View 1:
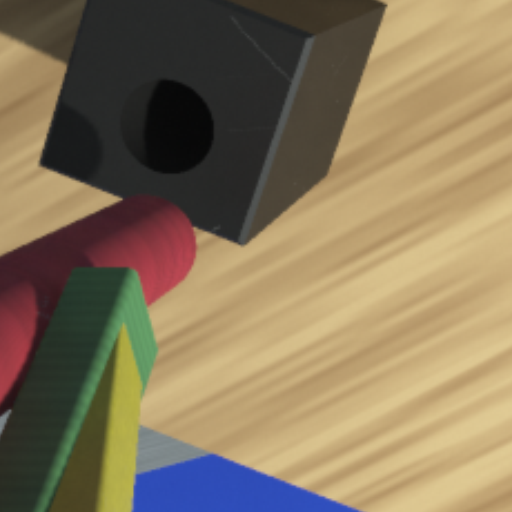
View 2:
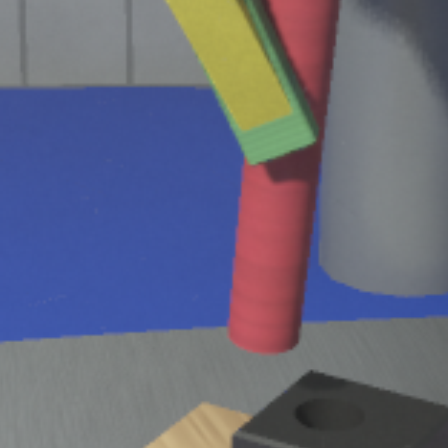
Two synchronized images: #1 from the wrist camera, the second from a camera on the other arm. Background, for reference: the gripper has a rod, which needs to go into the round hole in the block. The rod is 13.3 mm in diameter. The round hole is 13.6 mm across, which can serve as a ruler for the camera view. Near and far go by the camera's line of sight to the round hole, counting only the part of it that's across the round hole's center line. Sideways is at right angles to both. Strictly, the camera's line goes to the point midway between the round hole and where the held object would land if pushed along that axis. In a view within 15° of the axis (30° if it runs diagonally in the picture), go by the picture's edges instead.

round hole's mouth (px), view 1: (167, 127)
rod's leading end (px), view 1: (146, 244)
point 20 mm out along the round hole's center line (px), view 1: (110, 154)
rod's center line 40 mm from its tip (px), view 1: (25, 316)
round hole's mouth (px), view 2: (329, 414)
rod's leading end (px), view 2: (263, 335)
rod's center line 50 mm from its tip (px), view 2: (291, 81)
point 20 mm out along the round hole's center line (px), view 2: (334, 318)
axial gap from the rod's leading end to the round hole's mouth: 0.0165 m
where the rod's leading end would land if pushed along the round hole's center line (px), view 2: (261, 414)
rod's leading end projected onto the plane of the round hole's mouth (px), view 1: (189, 214)
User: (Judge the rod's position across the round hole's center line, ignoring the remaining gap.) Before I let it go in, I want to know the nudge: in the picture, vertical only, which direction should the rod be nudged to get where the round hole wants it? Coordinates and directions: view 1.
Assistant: Up
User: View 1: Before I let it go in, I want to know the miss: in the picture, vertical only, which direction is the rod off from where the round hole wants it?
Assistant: Down
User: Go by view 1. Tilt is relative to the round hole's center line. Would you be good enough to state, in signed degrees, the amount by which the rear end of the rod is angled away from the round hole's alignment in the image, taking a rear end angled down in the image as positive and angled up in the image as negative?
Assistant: -2°
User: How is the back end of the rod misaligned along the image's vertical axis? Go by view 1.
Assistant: Tilted up
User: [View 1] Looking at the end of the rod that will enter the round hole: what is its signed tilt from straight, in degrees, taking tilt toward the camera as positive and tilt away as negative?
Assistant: -6°
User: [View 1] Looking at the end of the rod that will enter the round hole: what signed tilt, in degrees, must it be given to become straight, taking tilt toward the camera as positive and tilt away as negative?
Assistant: 6°
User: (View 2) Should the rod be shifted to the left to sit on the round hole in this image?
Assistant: No
